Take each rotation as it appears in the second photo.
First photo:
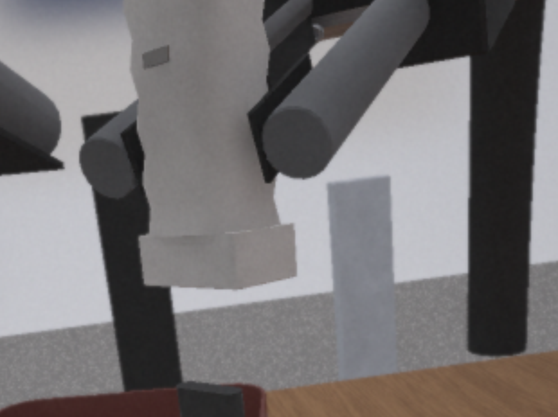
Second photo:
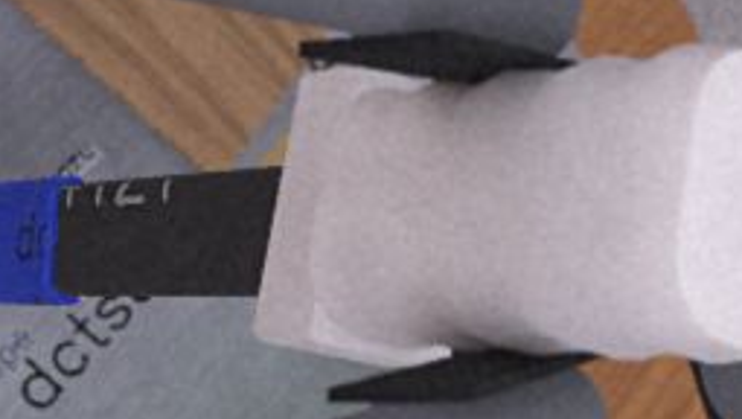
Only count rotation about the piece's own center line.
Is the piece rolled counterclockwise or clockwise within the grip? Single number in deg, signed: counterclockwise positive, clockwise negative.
-17

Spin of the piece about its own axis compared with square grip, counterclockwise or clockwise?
Clockwise
